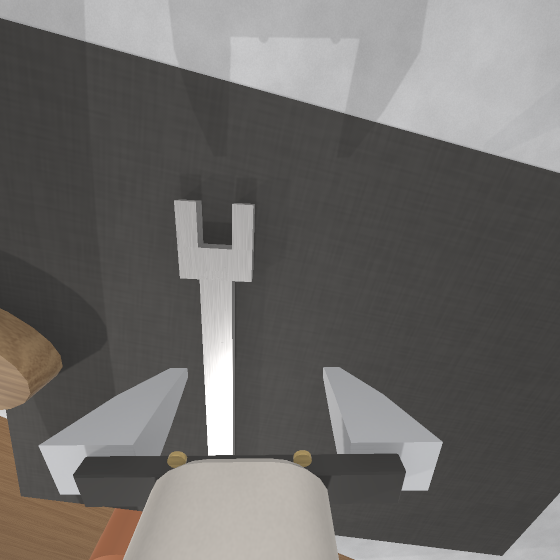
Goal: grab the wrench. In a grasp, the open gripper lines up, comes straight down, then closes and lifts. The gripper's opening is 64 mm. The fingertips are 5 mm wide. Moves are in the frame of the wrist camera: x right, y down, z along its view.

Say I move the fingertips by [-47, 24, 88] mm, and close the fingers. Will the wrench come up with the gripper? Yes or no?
Yes

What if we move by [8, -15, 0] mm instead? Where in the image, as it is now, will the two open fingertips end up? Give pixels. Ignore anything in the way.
[203, 340] and [339, 339]

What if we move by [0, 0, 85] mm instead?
[226, 333] and [305, 333]
